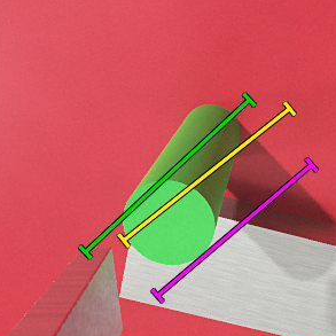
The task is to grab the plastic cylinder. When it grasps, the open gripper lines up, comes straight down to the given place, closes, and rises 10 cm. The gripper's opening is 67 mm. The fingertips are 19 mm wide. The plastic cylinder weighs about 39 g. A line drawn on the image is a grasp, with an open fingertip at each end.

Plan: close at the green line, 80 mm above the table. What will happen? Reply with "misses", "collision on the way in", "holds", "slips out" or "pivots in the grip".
holds
